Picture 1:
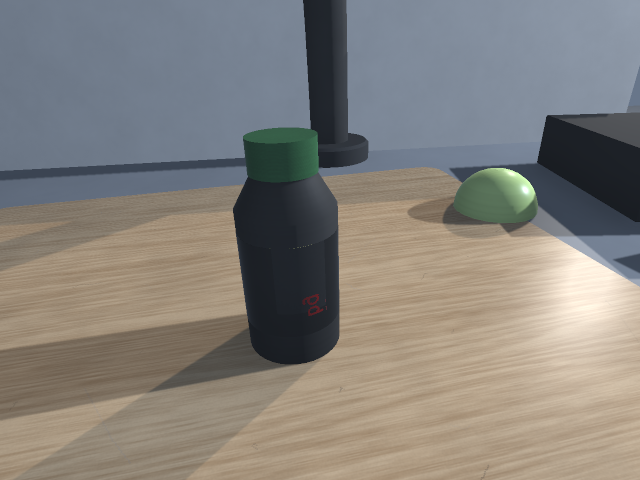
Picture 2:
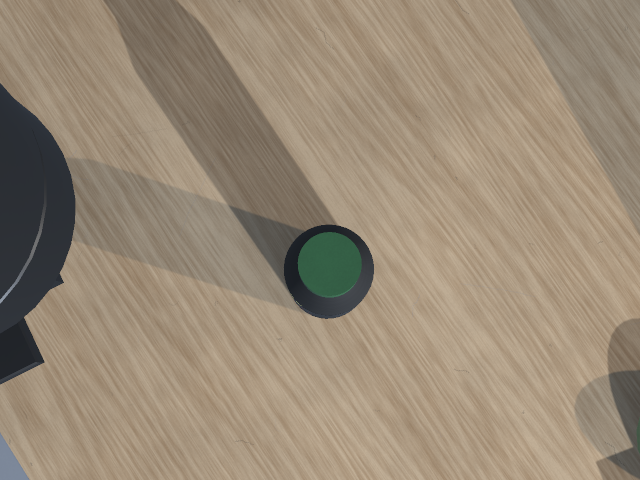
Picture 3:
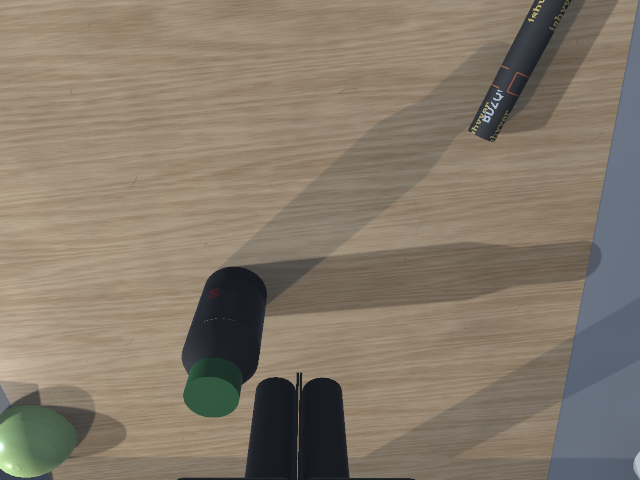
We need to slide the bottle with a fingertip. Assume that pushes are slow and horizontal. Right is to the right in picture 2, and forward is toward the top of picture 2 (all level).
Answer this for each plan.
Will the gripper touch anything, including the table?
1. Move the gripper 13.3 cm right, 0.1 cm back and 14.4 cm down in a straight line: Yes.
